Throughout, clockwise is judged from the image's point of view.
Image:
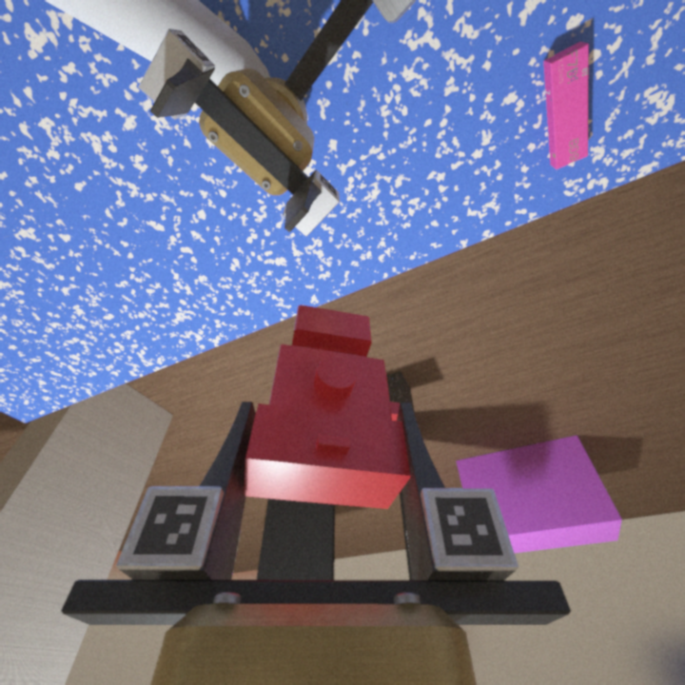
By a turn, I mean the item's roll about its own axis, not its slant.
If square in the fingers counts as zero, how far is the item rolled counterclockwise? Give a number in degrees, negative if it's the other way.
-11.1
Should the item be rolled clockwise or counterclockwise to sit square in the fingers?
Counterclockwise
